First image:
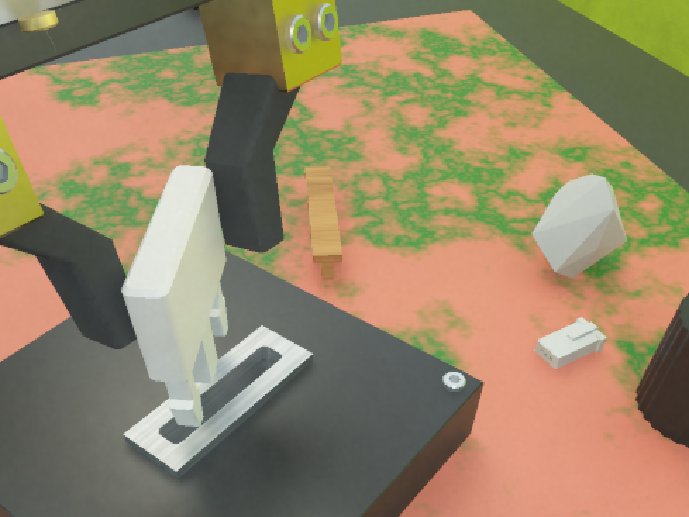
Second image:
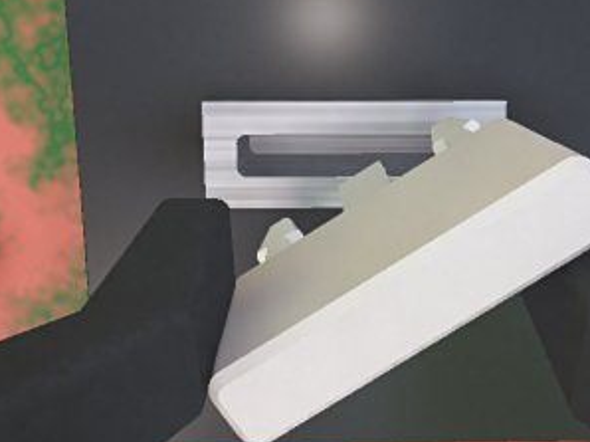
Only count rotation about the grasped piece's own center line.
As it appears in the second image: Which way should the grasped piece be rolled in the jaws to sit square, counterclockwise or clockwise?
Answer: clockwise
